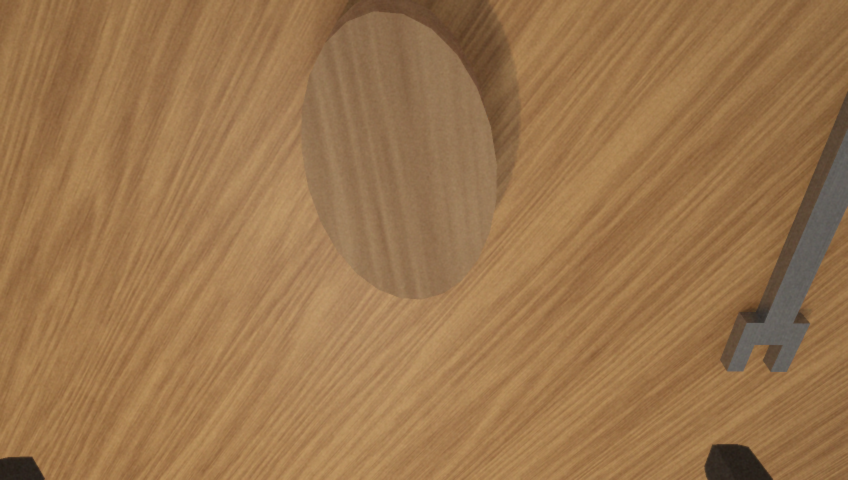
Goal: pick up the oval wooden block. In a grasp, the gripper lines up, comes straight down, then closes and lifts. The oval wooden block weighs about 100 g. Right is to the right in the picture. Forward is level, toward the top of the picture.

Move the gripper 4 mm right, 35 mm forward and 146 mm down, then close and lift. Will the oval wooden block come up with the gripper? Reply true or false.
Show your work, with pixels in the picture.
Open fingertips: (248, 32) and (569, 24)
Their height above the table: 12 mm
Way in: clear.
The fingers overlap it by 16 mm from their tips.
They meet a corner or a slope.
That's too steep for friction to hold.
Answer: false
